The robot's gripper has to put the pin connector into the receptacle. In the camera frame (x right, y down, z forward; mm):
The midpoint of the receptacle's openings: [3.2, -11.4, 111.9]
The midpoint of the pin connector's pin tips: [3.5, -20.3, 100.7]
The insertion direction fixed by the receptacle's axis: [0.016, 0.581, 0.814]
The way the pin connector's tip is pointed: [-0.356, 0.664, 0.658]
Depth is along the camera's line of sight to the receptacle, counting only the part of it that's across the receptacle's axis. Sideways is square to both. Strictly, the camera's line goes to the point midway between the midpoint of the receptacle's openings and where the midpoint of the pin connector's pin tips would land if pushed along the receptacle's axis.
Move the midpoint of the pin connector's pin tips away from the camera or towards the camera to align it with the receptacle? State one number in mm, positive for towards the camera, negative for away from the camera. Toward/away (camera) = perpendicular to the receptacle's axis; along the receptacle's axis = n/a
0.7
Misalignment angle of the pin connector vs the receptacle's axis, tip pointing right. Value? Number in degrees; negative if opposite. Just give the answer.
-21
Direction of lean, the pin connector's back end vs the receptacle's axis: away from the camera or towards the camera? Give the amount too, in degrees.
away, 10°
